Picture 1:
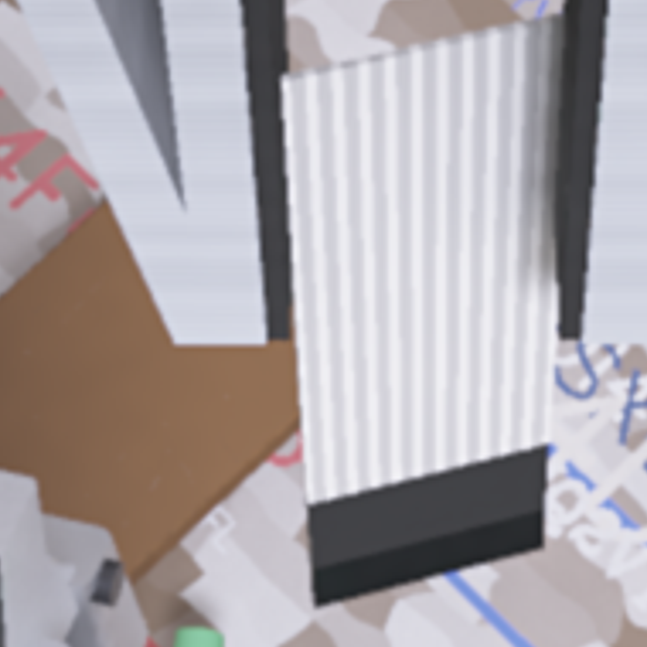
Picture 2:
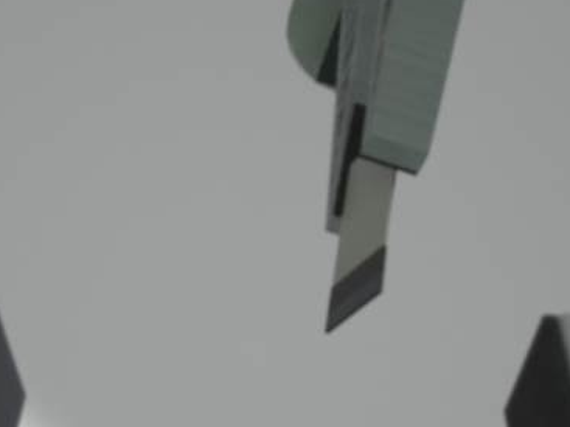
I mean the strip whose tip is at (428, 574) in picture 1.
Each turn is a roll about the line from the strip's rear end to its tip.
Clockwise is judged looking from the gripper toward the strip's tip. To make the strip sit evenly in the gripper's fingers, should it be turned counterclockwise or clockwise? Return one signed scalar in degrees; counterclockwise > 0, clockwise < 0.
-18
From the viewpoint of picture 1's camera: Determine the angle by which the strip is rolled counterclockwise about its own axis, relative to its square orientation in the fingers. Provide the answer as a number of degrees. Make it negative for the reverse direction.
+18
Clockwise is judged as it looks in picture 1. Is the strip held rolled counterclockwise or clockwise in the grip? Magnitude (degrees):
18° counterclockwise
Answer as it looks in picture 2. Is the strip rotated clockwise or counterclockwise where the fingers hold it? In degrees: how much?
18° clockwise
